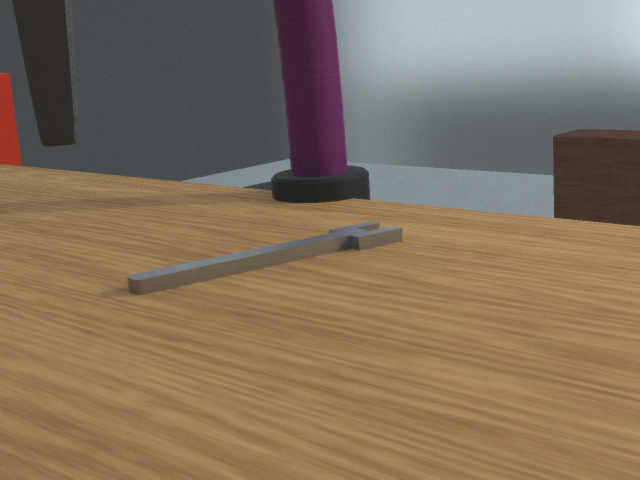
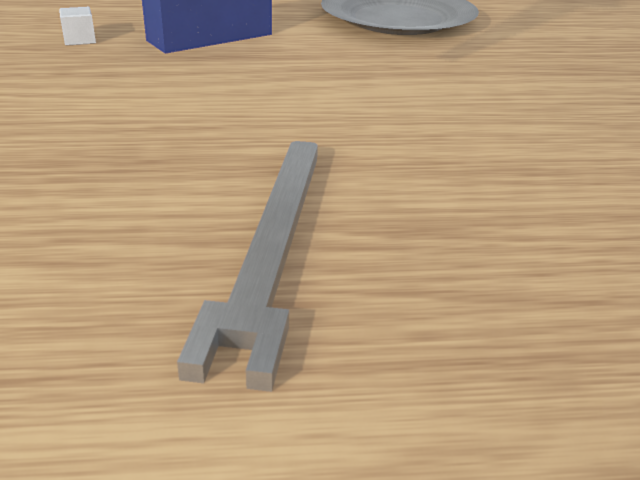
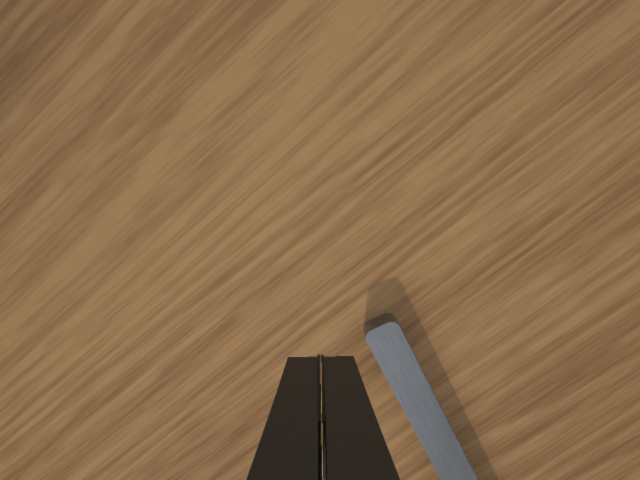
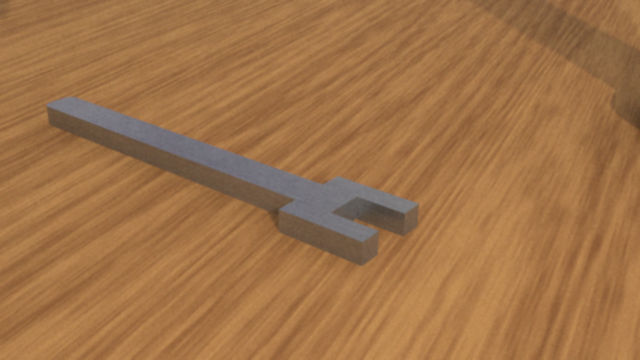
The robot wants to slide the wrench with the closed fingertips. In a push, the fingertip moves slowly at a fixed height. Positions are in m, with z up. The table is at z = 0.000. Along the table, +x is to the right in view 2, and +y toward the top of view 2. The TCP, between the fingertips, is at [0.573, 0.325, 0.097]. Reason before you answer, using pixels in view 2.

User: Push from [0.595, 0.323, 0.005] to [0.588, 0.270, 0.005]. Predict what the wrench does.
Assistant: Center of mass: [270, 246]
Path: [330, 125] to [318, 162]
Looking along the push, its line passes 0.011 m left of the center of mass.
The fingertip meets that side 46° from head-on, so it slides along it, and the force ends up near the center of mass.
Answer: It slides along with almost no turn.
